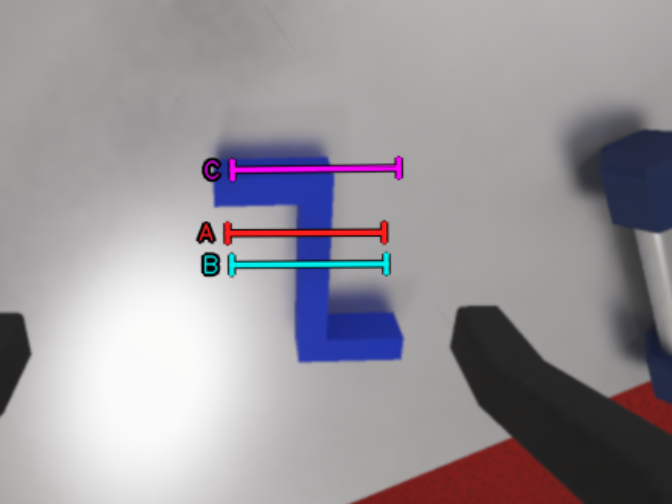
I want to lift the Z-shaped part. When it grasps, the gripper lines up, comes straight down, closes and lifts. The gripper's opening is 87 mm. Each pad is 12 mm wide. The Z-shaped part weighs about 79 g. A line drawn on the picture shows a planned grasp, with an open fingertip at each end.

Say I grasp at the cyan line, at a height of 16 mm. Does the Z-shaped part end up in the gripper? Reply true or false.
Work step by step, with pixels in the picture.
Open fingertips: (231, 264) and (386, 263)
Way in: clear.
The fingers overlap it by 9 mm from their tips.
Width at the pads: 15 mm
Once gripped, the pads press on it head-on.
Weight: about 79 g
Center of mass: (312, 264), 3 mm horizontally from the middle of where it's gripped
The pads can hold that.
Answer: true
